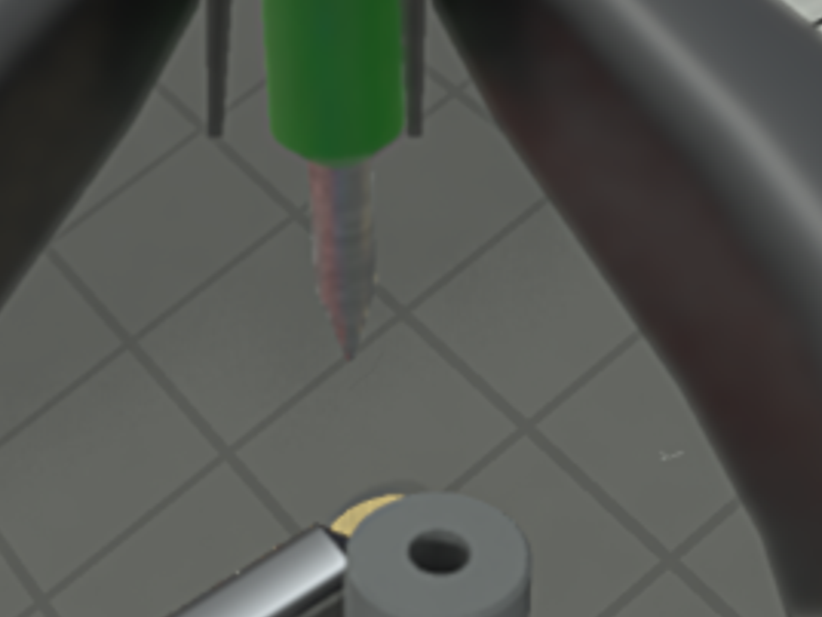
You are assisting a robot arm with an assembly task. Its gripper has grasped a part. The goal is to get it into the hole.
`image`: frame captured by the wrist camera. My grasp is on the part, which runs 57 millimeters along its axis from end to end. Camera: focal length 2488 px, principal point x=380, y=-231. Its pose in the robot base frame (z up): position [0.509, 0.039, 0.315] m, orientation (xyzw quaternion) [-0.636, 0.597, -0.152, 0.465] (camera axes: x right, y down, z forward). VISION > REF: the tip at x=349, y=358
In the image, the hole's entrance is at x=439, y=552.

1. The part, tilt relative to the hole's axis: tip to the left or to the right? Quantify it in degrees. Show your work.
Tip at x=349, y=358
20 mm back along its center line: x=336, y=93
If it were straight, that would be at x=353, y=93
The difference has a component of 17.0 px to the left
At about 16.39 px/mm, that's 17.0 / 16.39 = 1.0 mm
Its tail end leans asin(1.0 / 20) = 3° that way, so its tip points to the right
So: 3° right
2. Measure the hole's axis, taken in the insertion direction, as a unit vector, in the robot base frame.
[-0.25, 0.32, -0.92]
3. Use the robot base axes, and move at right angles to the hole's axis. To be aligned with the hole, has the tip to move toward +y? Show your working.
Move to the right ≈ 6.2 mm, along [0.22, -0.90, -0.37]
Move further from the camera ≈ 0.0 mm, along [0.94, 0.29, -0.15]
y: 6.2 × -0.9 + 0.0 × 0.29 = -5.6 mm
So: No
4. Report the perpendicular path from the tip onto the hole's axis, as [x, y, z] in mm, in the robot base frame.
[1.3, -5.6, -2.3]
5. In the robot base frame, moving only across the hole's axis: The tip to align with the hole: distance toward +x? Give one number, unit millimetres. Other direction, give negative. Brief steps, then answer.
Move to the right ≈ 6.2 mm, along [0.22, -0.90, -0.37]
Move further from the camera ≈ 0.0 mm, along [0.94, 0.29, -0.15]
x: 6.2 × 0.22 + 0.0 × 0.94 = 1.4 mm
So: +1.4
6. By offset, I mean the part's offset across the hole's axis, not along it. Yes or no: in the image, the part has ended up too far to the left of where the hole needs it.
Yes
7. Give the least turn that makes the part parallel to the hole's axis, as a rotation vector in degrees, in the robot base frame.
[3, 1, 0]
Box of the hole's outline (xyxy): [407, 529, 471, 575]
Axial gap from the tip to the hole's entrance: 16.0 mm
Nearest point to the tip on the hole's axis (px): x=445, y=360
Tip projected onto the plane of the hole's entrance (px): x=347, y=549
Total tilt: 3°
